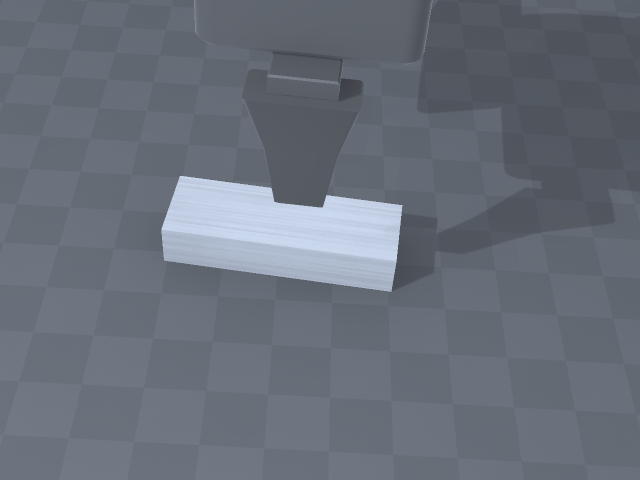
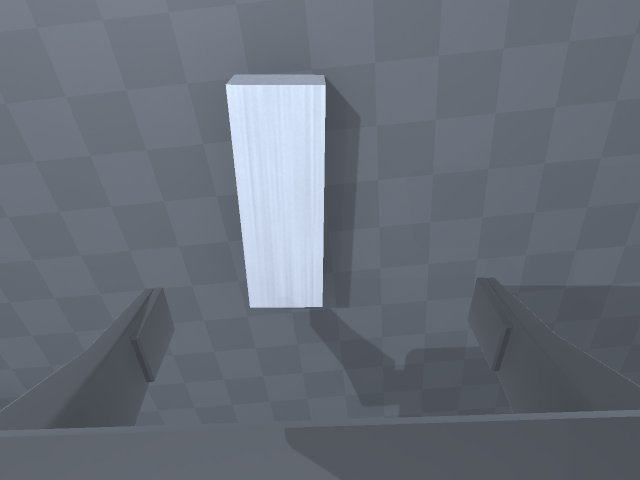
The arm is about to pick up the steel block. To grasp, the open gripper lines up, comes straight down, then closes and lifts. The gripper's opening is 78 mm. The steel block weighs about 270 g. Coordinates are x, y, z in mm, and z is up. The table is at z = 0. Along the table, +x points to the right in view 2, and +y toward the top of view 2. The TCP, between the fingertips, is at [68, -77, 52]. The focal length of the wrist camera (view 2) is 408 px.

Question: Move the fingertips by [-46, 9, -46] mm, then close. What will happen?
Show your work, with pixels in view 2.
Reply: Open fingertips: [69, 199] and [298, 192]
Their height above the table: 6 mm
Way in: a finger hits the steel block at [303, 222].
Answer: A finger hits the steel block on the way in.

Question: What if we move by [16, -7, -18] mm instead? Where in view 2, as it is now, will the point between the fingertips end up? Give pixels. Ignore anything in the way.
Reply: [371, 280]
